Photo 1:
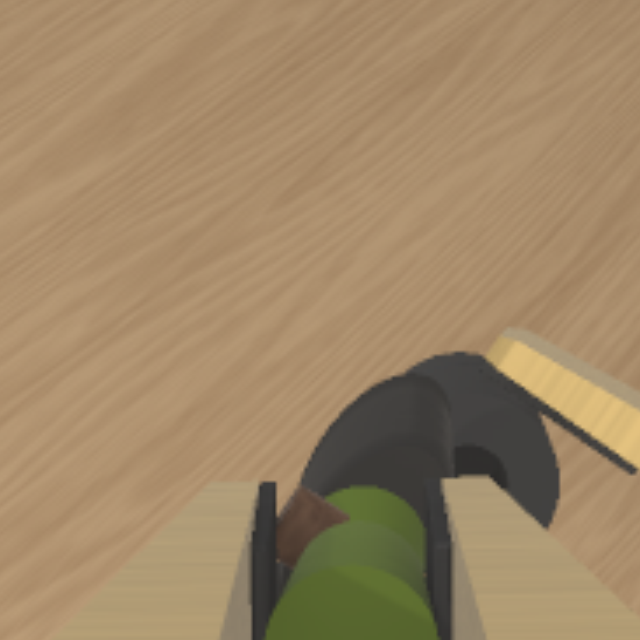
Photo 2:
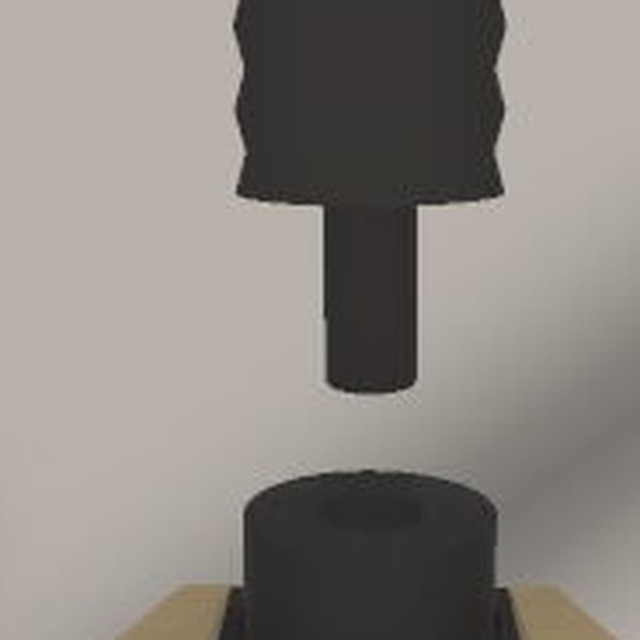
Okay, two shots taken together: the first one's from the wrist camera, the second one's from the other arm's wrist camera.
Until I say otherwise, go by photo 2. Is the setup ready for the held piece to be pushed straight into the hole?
No. Shift the held piece 11 mm toward the camera. Then guide it straight in.
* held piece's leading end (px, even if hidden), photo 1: (376, 438)
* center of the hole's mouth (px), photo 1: (468, 484)
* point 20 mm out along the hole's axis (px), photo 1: (477, 534)
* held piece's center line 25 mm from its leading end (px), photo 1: (369, 496)
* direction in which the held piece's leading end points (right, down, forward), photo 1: [-0.01, -0.14, 0.99]
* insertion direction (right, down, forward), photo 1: [-0.04, -0.14, 0.99]
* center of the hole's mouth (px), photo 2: (370, 511)
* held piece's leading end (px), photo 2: (370, 382)
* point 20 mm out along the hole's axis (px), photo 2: (372, 249)
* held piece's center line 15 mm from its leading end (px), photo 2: (370, 193)
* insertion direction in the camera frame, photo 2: [-0.01, 0.96, 0.28]
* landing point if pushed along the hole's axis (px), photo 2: (370, 462)
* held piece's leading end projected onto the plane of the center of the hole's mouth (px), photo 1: (375, 424)
